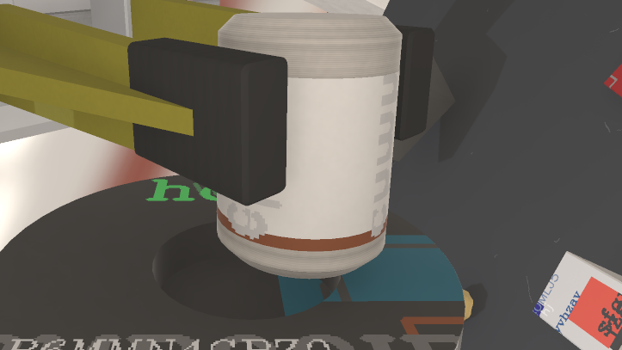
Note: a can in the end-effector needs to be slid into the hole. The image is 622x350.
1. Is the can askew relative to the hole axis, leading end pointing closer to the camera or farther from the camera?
closer
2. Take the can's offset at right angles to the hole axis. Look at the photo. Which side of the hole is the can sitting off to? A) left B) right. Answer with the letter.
B
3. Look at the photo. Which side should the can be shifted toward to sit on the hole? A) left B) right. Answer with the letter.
A
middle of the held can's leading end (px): (298, 244)
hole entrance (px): (246, 261)
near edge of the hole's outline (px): (239, 319)
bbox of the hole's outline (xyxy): [152, 220, 340, 319]
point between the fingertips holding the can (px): (354, 106)
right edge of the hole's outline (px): (340, 266)
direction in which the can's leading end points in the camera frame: [-0.01, 0.97, 0.23]
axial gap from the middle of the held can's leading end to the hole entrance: 3 mm
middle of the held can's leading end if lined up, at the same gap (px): (246, 241)
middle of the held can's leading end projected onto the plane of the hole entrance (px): (297, 263)
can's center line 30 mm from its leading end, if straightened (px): (307, 23)
